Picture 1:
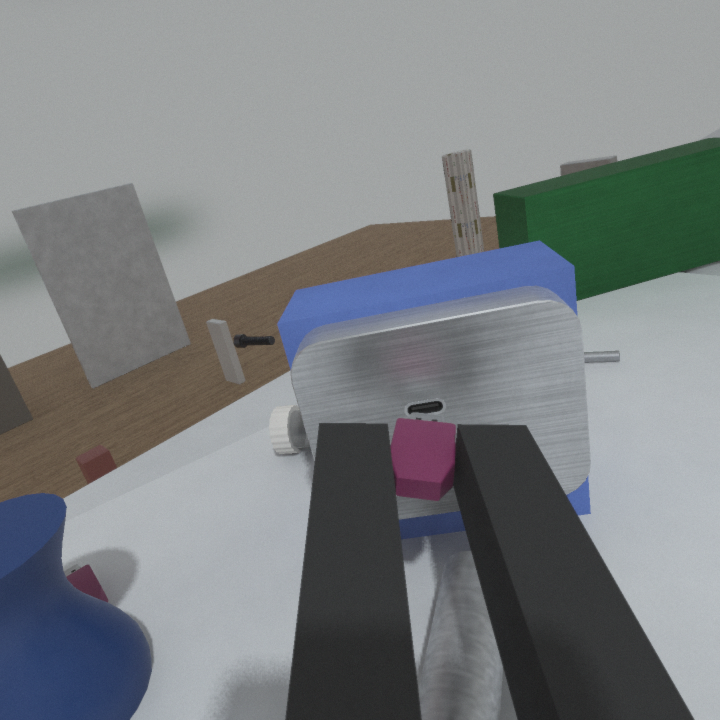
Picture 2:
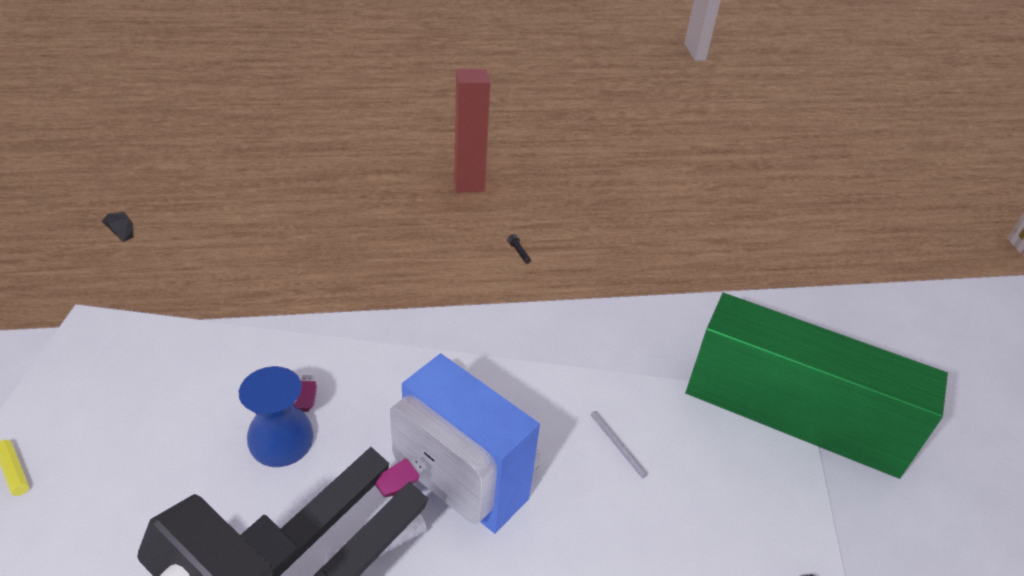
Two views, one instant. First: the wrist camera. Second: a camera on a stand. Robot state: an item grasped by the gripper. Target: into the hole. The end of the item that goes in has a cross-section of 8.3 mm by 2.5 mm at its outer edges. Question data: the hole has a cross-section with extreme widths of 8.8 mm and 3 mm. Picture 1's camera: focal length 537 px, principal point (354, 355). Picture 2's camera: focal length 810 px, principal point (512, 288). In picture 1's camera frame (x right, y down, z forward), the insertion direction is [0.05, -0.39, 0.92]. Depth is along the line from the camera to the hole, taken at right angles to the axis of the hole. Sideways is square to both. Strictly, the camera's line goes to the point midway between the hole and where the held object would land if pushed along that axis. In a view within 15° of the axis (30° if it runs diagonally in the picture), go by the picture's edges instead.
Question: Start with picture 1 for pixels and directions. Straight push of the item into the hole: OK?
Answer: Not yet. Tilt the item's back end 7° to the right and 2° away from the viewer, pivoting on its tip. Roll it 13° anticlockwise, as seen from its back end. Then slide it straight in.
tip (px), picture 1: (427, 417)
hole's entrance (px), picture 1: (425, 408)
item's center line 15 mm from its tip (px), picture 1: (422, 451)
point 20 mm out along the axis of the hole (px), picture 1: (431, 453)
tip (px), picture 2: (422, 462)
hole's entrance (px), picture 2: (429, 456)
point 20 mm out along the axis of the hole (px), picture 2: (402, 479)
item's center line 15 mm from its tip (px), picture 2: (400, 476)
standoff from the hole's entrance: 5.1 mm
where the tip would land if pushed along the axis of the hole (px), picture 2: (429, 456)
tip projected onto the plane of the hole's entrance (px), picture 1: (425, 407)
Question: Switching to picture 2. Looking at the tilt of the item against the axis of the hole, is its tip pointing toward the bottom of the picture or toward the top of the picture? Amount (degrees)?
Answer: 7° down
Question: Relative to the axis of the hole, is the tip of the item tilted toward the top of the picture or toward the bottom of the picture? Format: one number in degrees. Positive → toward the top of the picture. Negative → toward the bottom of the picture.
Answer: -7
